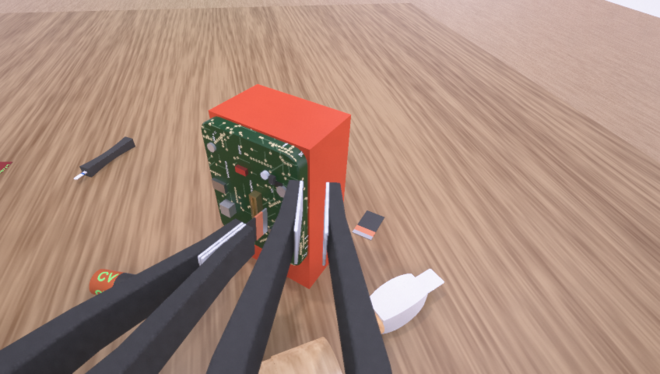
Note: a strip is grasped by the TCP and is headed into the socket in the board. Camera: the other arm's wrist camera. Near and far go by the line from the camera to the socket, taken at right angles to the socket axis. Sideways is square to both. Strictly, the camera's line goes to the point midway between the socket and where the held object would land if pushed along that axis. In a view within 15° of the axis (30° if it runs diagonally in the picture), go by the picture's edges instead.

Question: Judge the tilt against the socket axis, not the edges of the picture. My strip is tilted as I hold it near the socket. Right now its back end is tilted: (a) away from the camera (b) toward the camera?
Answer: b

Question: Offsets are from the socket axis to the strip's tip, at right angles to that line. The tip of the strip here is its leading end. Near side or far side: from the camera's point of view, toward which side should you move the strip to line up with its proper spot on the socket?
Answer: Far side

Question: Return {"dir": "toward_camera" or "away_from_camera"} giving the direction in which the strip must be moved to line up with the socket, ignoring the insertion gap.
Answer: {"dir": "away_from_camera"}

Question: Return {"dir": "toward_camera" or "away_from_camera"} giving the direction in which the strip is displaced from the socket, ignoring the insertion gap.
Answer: {"dir": "toward_camera"}

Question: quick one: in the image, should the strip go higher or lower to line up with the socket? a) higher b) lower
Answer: a

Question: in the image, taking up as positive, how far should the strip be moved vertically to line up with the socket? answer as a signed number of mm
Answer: +10 mm
